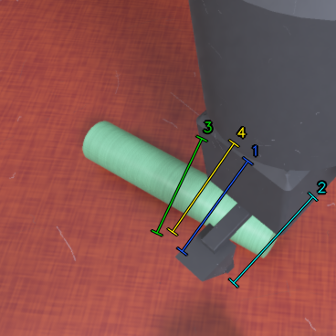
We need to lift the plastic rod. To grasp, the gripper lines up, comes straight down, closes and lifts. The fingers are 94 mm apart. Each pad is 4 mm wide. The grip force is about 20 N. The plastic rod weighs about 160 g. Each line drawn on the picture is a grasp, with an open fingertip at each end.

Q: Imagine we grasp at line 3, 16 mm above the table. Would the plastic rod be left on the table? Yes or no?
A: No
